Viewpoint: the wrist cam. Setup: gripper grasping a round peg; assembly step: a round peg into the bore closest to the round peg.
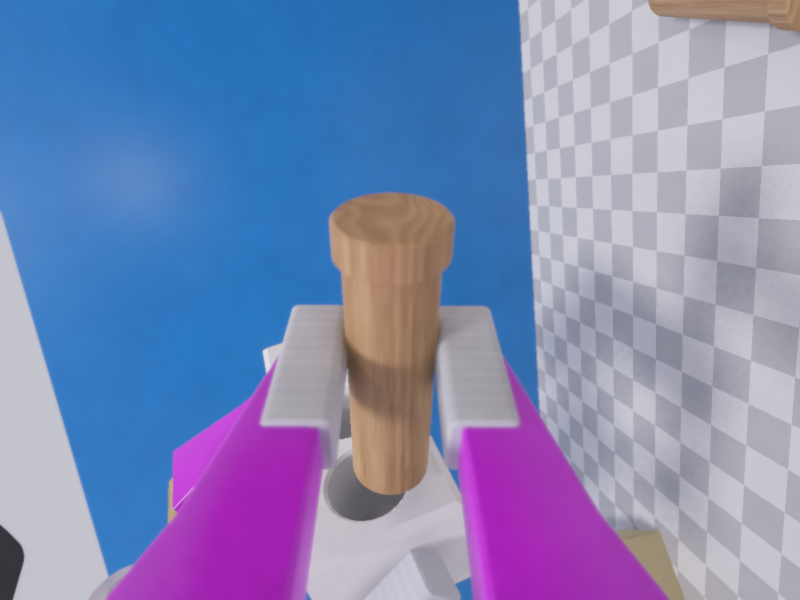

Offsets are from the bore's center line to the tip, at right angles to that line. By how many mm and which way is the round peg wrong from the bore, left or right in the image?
6.0 mm right
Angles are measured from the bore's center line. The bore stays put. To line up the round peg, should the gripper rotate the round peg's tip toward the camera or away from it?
Rotate the tip 3.2° toward the camera.
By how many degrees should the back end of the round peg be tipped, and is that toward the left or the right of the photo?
10.0°, toward the left.
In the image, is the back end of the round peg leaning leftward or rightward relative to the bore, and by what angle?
Rightward, 10.0°
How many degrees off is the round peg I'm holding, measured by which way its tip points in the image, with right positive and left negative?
-10.0°
